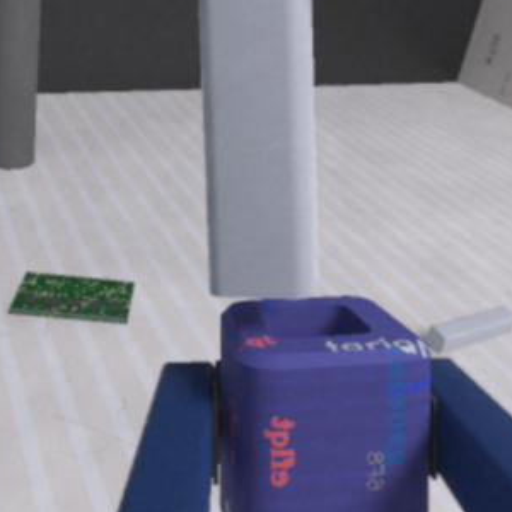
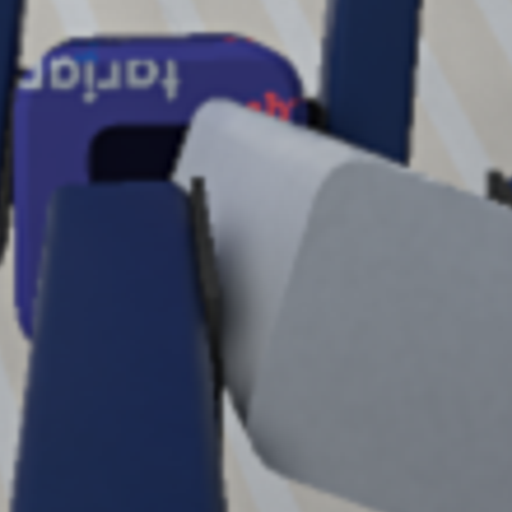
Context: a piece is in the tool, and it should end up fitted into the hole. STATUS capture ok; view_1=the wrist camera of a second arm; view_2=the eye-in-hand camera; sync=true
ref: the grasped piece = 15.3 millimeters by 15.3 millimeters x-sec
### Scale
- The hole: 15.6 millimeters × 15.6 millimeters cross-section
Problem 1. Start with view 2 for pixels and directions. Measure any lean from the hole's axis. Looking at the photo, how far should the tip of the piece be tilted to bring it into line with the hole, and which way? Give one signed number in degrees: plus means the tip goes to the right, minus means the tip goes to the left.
2.5°

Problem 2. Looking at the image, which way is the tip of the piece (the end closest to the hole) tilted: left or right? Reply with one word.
left

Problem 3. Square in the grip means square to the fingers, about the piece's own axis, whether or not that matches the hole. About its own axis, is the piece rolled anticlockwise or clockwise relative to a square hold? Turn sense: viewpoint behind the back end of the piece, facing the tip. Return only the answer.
Clockwise

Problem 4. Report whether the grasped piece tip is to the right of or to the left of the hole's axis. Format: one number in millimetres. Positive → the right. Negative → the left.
8

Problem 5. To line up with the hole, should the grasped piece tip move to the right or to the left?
Left

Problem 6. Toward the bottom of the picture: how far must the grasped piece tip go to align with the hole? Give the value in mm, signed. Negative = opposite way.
1

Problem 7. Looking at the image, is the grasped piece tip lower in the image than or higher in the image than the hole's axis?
Higher

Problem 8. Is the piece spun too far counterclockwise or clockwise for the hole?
Clockwise

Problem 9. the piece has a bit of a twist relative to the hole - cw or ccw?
cw

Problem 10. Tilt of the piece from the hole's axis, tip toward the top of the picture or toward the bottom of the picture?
Down

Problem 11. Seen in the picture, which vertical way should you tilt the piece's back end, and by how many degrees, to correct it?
Down, 1.5°

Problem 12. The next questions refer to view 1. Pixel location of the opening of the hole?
[312, 319]

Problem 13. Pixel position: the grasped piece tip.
[266, 282]

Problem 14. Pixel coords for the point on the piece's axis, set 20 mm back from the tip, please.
[262, 154]

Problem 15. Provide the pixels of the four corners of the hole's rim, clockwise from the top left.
[255, 307], [344, 303], [377, 333], [274, 339]

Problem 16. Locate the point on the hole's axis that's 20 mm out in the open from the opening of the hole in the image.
[313, 194]

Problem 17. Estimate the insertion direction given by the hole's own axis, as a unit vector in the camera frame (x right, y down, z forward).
[-0.01, 1.00, 0.01]

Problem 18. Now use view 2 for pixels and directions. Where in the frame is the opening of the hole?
[168, 207]

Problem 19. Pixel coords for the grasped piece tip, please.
[253, 200]

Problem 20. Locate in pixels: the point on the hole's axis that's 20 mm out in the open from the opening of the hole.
[174, 238]

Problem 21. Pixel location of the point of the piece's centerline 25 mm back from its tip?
[290, 232]

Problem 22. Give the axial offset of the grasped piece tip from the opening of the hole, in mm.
6

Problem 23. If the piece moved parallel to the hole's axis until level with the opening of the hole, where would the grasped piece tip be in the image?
[248, 191]

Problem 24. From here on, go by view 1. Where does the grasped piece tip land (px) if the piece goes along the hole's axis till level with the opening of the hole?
[266, 324]

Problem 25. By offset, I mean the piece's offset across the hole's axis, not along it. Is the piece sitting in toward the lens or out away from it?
in
